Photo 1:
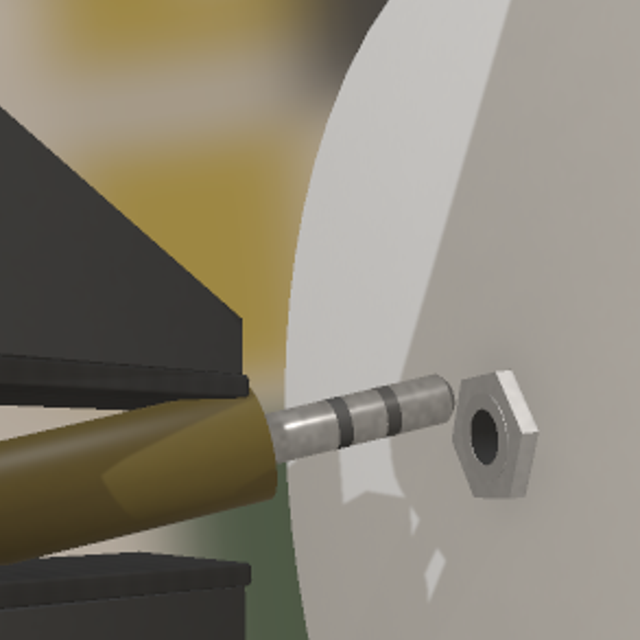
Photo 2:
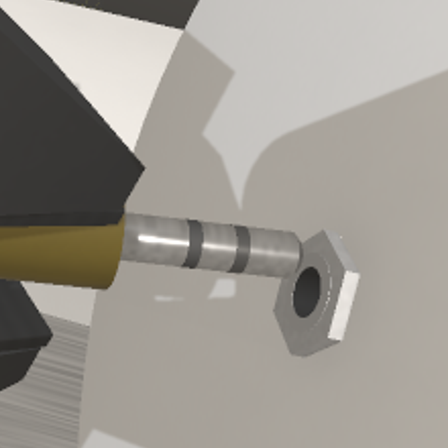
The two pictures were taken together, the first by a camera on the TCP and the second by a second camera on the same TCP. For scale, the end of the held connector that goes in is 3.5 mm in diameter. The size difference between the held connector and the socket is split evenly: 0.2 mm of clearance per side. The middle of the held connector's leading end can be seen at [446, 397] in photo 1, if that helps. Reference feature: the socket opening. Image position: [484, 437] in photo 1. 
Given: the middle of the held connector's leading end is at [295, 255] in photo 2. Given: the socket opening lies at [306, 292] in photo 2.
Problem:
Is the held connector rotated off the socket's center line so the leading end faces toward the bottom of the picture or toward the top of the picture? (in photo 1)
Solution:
Up

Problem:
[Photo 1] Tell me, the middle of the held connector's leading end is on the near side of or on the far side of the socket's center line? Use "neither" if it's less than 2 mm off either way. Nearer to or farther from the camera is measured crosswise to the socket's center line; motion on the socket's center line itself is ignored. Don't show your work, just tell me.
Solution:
neither
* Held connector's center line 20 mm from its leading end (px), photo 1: [171, 462]
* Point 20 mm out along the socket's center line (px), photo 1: [207, 468]
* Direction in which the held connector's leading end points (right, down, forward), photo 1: [0.96, -0.23, 0.13]
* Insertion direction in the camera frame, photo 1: [0.98, -0.11, 0.14]
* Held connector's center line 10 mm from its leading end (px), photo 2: [164, 241]
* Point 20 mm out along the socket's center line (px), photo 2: [58, 238]
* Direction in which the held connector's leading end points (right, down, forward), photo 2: [0.99, 0.11, 0.10]
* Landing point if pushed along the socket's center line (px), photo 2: [326, 262]
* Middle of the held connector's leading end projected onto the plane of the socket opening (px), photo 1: [480, 393]
